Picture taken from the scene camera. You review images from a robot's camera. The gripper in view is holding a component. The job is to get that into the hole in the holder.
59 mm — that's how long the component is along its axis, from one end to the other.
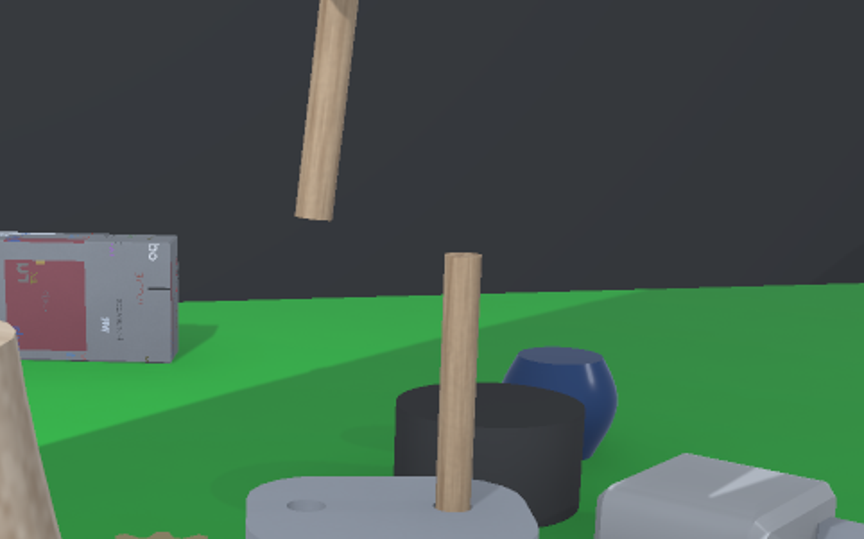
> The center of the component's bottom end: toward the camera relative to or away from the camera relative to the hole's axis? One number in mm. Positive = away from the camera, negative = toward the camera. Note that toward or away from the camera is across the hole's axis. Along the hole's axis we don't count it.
-1.0

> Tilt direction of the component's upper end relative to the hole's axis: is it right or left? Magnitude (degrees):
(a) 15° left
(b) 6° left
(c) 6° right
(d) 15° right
c

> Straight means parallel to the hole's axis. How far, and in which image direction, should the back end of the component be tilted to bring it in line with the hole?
6° to the left

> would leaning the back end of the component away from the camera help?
no

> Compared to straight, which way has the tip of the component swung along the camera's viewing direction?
Toward the camera
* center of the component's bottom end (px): [313, 218]
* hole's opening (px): [306, 505]
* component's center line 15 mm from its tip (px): [327, 101]
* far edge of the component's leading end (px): [313, 216]
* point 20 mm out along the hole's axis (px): [308, 364]
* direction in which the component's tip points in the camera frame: [-0.12, 0.97, 0.21]
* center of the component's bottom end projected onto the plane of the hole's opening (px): [308, 508]
